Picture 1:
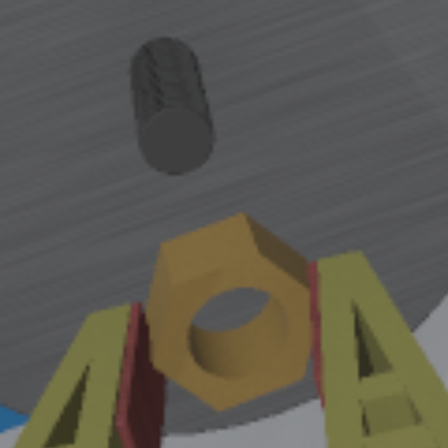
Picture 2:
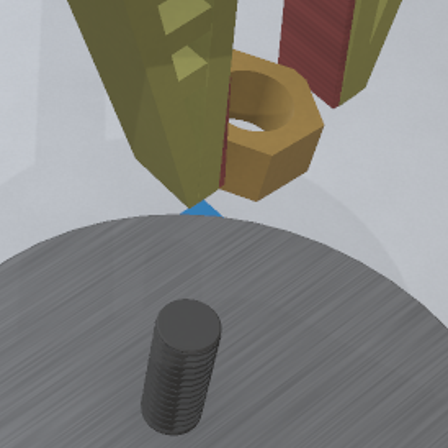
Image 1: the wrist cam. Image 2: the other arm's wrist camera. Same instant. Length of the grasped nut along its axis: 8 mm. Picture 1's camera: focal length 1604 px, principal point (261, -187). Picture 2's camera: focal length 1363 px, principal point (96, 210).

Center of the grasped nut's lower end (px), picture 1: (224, 287)
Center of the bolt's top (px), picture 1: (177, 142)
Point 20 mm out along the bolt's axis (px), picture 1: (191, 220)
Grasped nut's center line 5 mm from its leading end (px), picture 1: (232, 314)
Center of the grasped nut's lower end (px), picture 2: (237, 148)
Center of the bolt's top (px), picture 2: (189, 324)
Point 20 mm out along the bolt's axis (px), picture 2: (207, 236)
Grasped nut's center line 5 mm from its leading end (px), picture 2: (245, 120)
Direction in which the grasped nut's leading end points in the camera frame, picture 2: [-0.14, 0.66, 0.74]
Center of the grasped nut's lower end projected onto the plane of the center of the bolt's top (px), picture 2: (199, 316)
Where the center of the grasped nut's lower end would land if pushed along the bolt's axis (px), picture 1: (193, 136)
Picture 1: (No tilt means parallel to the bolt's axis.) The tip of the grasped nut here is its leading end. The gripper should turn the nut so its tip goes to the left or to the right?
So the tip goes to the right.
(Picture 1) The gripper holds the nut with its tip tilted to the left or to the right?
The tip is tilted to the left.
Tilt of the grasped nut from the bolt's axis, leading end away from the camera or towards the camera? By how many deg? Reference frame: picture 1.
Towards, 1°
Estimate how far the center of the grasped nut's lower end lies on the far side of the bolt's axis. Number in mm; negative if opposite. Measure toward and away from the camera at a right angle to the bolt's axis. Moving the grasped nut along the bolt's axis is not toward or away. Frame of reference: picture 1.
-0.3
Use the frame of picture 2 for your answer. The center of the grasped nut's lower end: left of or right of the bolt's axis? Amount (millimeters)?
Right, 1.3 mm
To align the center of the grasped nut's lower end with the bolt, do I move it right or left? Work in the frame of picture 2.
Left
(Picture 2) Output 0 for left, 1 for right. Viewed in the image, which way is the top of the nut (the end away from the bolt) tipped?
1
